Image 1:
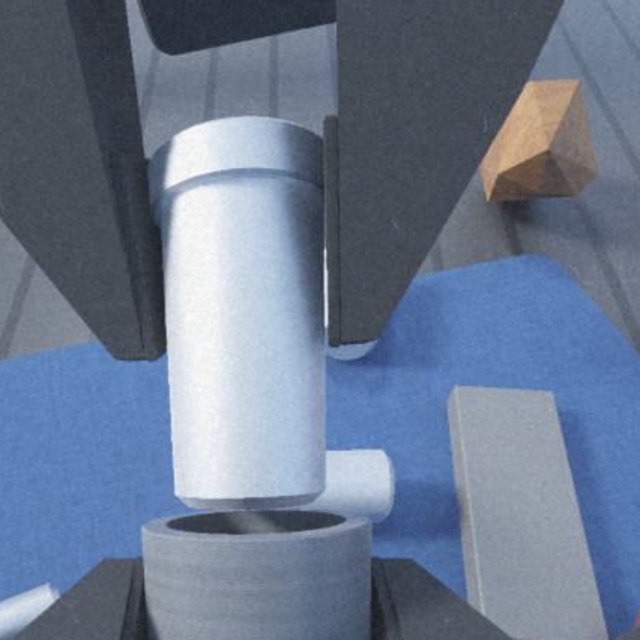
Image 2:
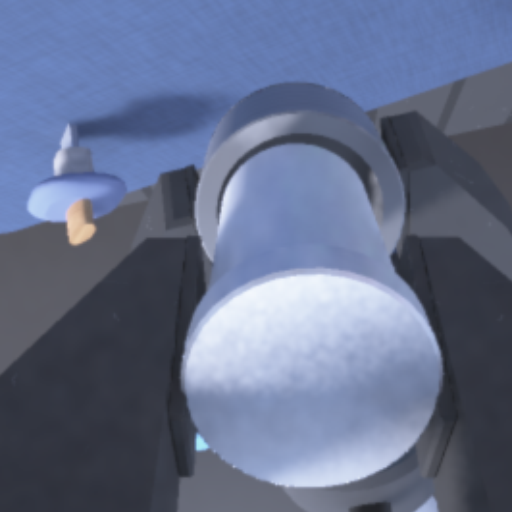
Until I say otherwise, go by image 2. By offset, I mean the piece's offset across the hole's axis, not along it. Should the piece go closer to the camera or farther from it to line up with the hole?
Farther
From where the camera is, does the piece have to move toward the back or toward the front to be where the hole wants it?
back
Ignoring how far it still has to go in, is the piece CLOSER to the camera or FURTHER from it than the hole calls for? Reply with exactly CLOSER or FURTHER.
CLOSER
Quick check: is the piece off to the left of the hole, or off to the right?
It's off to the left.
